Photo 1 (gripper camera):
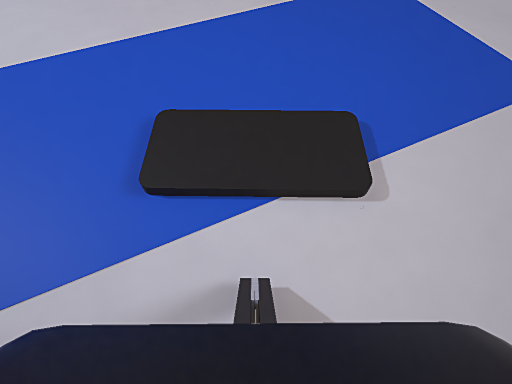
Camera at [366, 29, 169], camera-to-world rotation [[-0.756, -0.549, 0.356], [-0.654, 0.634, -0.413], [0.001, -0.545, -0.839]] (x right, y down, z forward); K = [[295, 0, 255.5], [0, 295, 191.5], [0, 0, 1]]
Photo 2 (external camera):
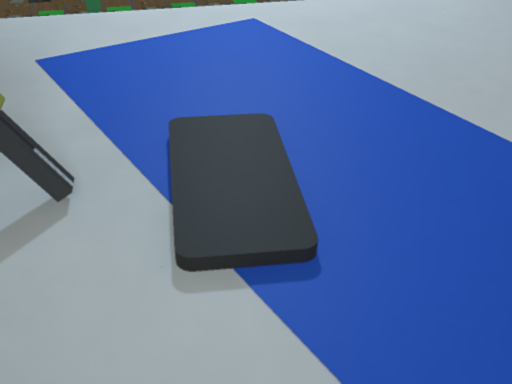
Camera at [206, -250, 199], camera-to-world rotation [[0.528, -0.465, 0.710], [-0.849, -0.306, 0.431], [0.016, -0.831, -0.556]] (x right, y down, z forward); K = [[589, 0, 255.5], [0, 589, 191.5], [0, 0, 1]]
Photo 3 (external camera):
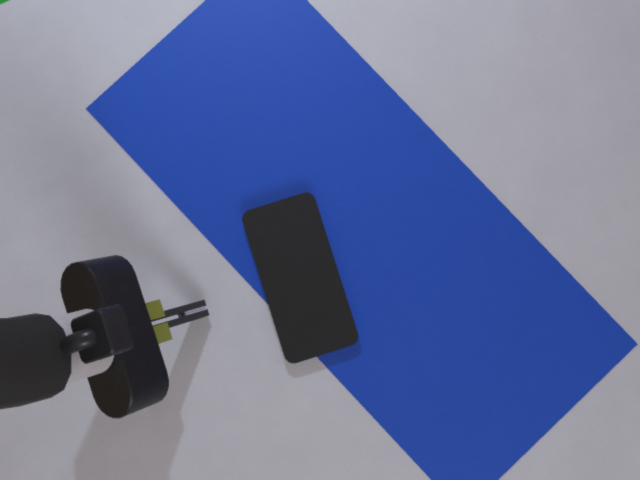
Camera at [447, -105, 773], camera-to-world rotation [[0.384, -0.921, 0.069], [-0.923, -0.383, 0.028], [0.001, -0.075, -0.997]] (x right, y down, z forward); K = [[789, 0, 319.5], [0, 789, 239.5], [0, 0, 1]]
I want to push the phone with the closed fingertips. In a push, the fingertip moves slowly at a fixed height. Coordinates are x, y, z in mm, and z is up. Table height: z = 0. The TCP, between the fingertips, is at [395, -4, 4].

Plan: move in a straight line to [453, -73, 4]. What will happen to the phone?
It slides along with almost no turn.

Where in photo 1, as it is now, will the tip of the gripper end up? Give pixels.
[256, 159]

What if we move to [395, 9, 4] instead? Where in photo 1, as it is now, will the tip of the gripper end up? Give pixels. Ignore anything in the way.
[238, 307]

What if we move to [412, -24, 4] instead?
[255, 243]

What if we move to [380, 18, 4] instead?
[248, 341]
